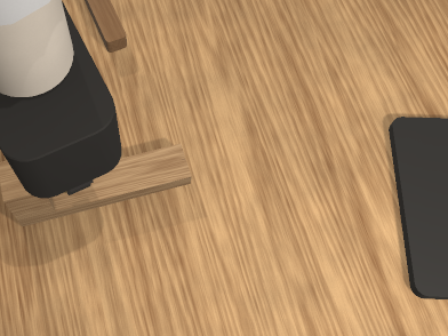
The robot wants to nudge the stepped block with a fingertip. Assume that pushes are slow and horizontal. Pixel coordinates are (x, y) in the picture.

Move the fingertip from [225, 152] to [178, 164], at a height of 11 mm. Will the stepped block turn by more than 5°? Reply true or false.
false
